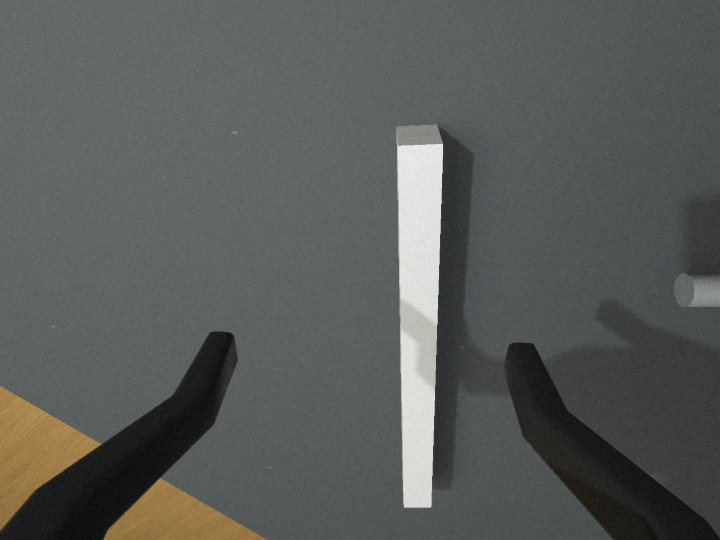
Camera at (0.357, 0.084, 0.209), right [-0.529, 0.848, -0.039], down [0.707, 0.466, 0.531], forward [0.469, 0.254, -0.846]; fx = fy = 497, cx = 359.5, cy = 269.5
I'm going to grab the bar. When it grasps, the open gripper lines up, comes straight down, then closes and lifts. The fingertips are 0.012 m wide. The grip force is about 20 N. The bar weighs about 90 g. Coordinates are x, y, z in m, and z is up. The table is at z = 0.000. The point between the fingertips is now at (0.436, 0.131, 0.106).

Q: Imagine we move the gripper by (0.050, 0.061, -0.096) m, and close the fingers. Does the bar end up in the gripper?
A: Yes

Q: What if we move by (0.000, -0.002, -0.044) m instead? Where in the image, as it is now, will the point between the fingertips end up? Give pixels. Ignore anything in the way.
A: (368, 266)

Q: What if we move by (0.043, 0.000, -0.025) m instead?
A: (307, 380)
